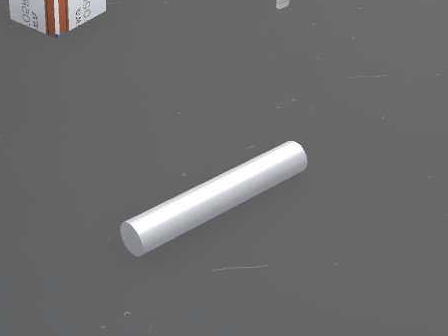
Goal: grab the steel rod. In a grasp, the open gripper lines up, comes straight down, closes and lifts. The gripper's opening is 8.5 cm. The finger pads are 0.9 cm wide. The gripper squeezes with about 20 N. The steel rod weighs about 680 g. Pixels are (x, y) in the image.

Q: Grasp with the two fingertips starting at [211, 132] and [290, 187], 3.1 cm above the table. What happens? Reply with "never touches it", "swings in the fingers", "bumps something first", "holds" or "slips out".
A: never touches it
